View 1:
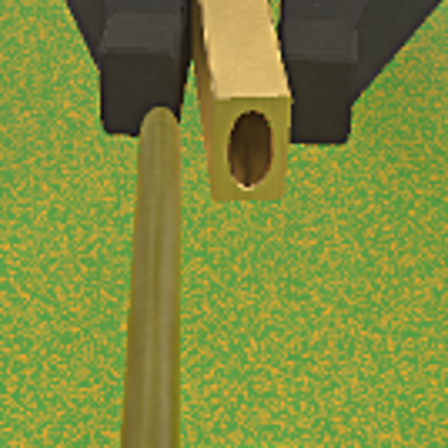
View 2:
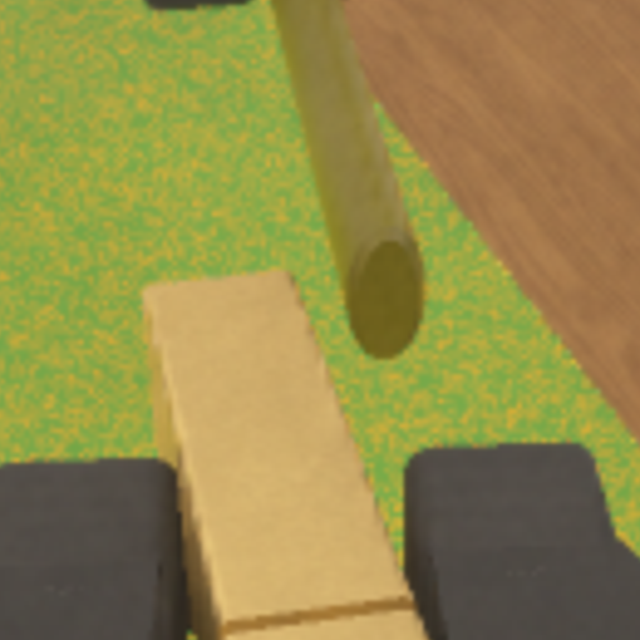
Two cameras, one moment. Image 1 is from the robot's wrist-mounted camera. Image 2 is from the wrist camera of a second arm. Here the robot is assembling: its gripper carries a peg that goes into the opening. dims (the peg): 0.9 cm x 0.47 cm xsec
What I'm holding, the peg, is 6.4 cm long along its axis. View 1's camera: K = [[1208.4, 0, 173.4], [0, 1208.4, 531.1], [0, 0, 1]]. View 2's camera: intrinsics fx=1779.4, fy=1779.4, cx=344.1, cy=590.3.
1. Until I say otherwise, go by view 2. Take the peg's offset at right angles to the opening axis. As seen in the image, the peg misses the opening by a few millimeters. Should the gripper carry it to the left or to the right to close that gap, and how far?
To the left, 10.2 mm

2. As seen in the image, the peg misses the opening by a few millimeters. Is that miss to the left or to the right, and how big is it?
To the right, 10.2 mm

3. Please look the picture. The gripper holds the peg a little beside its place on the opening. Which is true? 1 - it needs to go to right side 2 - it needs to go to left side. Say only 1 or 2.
2

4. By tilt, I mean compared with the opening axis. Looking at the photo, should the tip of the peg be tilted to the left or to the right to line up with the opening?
To the right.

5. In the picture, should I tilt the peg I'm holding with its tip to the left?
No

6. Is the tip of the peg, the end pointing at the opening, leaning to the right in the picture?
No

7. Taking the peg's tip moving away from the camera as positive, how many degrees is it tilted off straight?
2°
